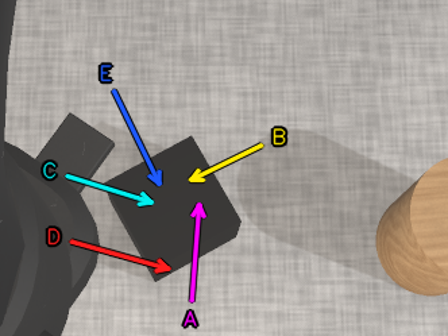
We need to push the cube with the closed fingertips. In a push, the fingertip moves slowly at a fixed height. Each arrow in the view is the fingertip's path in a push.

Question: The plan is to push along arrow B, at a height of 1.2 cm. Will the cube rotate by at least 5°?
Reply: Yes.
